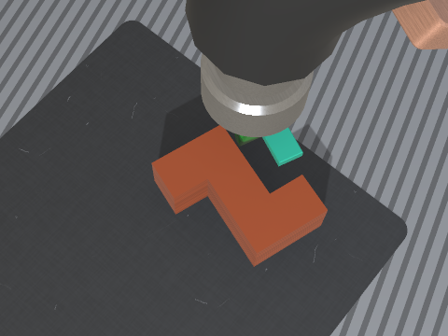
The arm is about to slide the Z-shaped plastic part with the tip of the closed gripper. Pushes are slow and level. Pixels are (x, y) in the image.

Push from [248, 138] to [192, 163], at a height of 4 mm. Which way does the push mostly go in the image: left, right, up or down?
left

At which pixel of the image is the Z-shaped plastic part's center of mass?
[237, 194]

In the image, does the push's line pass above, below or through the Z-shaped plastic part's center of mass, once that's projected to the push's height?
Above it

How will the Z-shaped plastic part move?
It slides, and turns counterclockwise by about 35° (seen from above).
